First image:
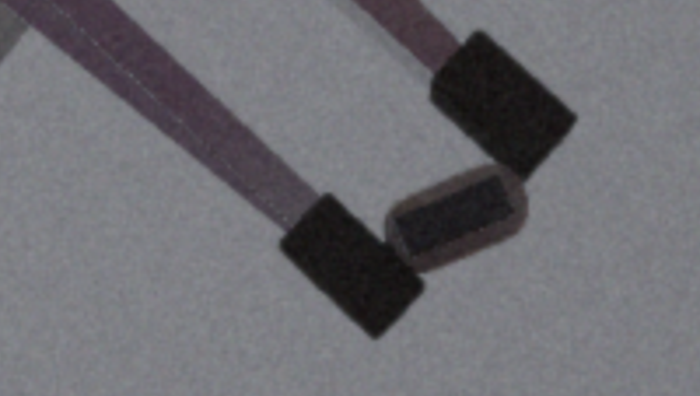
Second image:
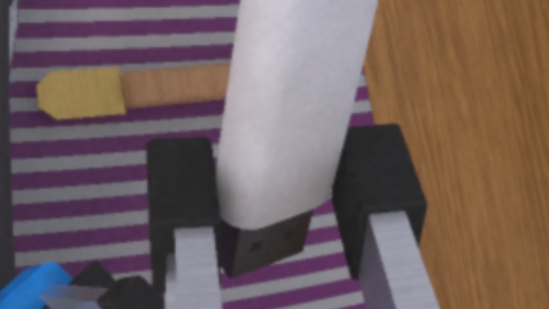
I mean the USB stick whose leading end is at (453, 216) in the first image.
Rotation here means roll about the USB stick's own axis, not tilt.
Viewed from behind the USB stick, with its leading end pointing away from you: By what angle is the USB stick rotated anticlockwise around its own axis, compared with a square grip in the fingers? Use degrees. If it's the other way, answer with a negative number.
+25
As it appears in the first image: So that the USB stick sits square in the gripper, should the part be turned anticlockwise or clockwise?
Anticlockwise
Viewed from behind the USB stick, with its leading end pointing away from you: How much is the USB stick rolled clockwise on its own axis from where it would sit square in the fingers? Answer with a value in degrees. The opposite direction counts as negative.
-25
